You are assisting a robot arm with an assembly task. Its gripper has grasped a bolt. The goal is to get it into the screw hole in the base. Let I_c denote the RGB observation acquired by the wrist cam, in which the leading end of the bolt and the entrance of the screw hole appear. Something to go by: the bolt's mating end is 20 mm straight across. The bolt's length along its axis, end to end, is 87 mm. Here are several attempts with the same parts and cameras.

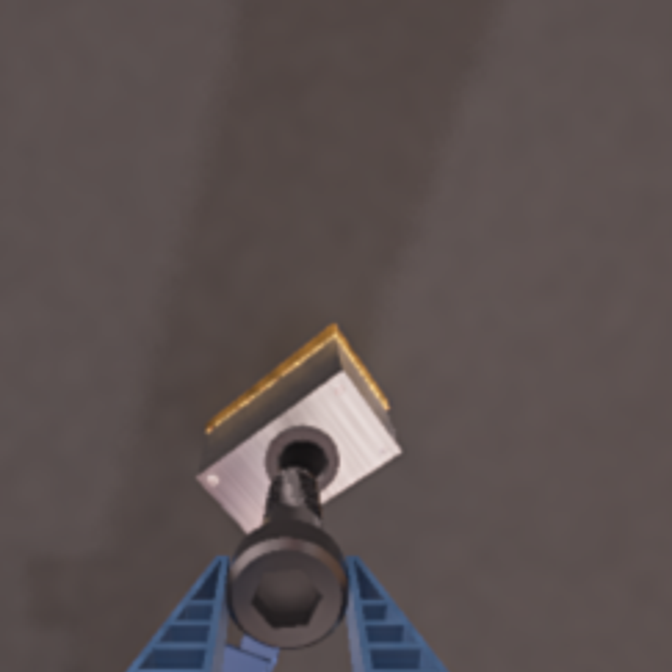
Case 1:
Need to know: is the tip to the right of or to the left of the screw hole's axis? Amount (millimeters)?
Left, 3 mm
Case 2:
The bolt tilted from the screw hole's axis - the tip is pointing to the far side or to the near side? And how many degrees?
Far side, 11°

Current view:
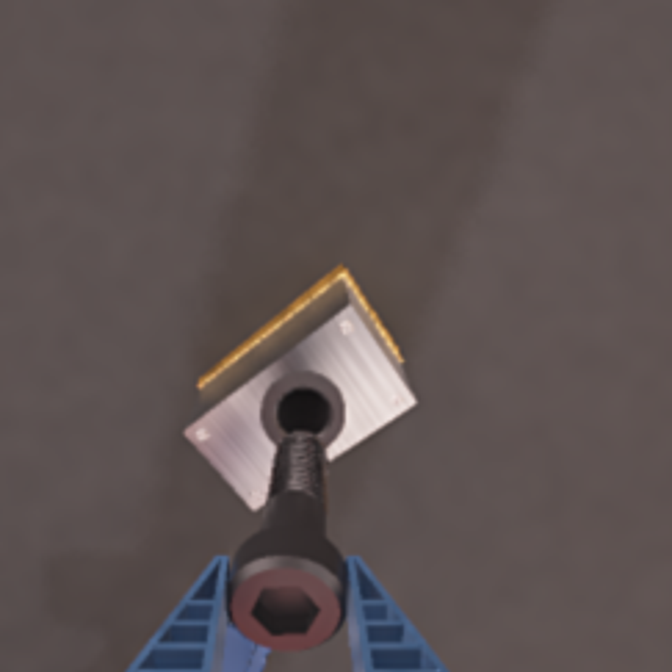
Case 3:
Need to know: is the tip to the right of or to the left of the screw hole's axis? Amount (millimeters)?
0 mm
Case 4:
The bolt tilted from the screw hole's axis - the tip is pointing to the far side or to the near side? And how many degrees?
Near side, 1°

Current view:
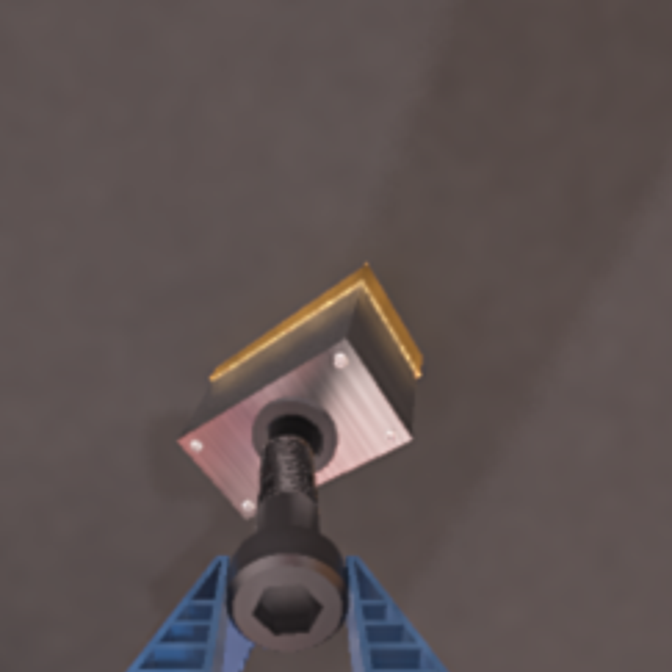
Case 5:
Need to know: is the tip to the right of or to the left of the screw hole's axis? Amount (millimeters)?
0 mm
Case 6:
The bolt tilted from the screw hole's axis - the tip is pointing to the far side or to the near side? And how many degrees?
Far side, 11°

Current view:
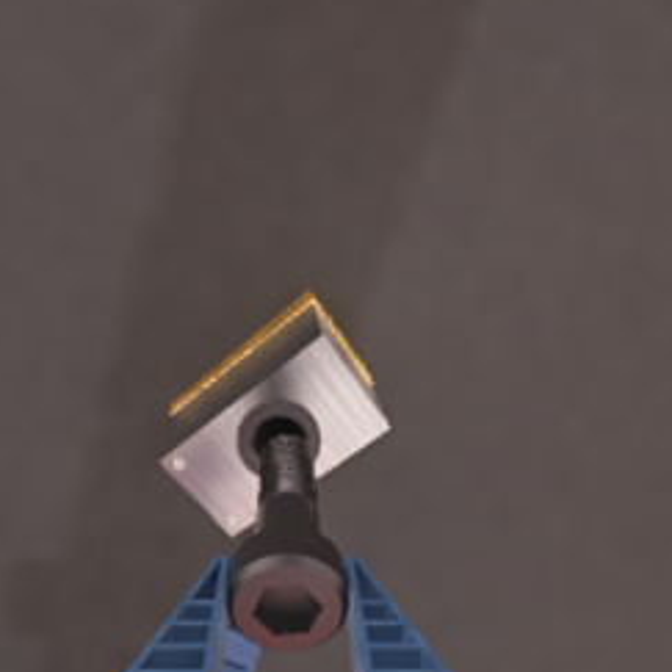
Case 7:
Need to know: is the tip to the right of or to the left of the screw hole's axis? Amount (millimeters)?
Right, 3 mm
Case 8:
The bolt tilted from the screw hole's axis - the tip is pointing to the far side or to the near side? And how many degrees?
0°

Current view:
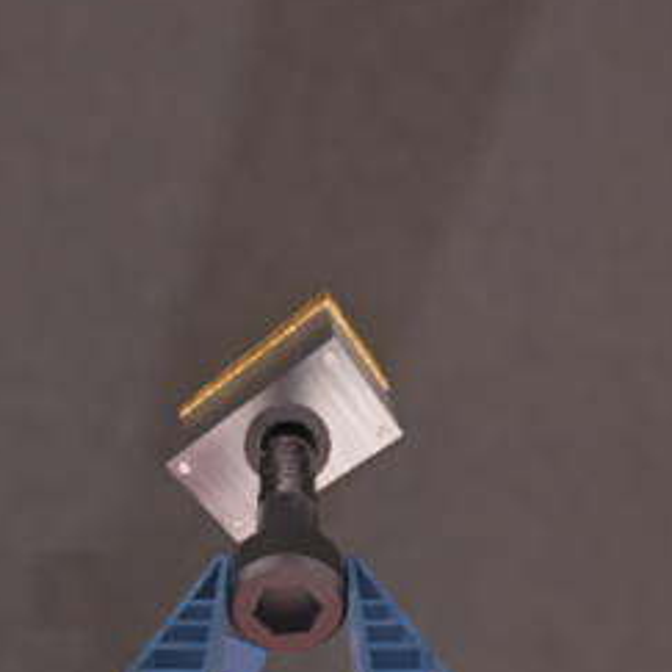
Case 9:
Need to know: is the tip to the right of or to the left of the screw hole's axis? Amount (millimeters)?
0 mm
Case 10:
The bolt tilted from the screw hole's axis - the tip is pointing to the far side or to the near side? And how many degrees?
0°

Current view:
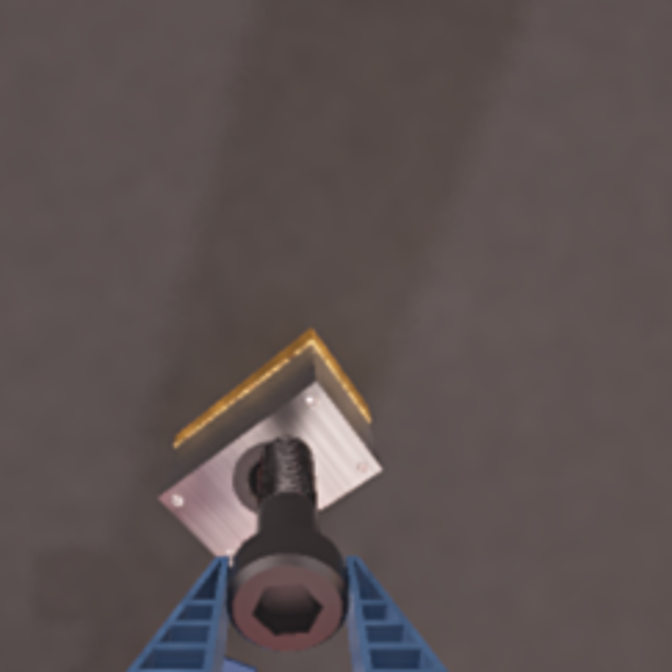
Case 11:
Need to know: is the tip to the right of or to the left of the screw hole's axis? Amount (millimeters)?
Right, 5 mm
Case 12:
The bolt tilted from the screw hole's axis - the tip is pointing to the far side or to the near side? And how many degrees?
0°

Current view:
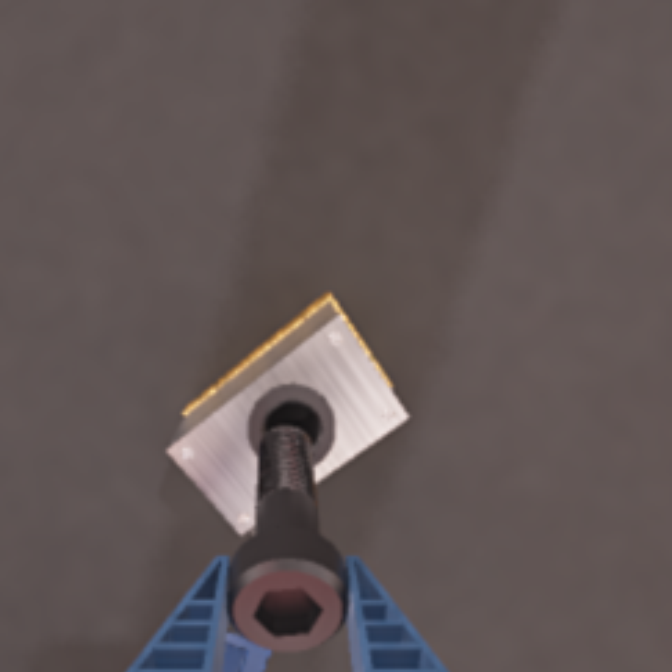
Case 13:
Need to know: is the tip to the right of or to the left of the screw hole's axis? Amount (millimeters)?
Left, 2 mm
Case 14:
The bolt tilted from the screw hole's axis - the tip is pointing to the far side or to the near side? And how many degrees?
Near side, 9°

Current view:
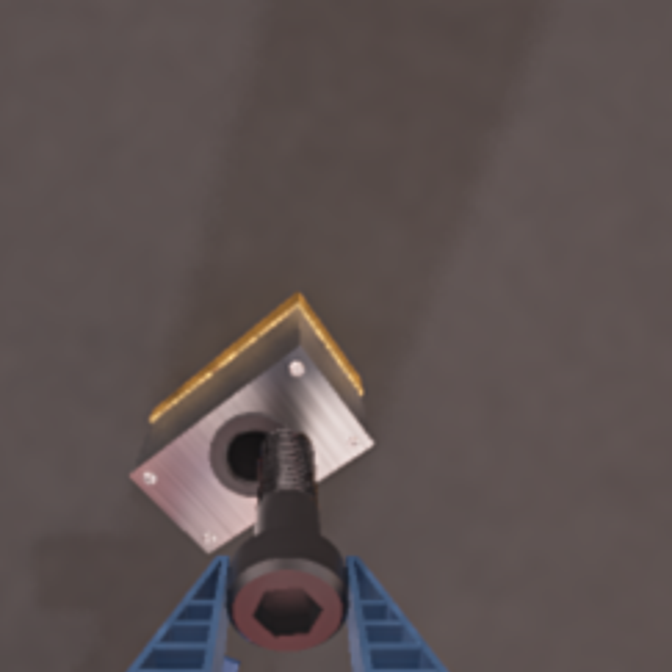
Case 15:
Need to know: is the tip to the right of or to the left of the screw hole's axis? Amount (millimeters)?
Right, 12 mm
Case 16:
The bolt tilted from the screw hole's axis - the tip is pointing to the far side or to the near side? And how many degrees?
Near side, 1°
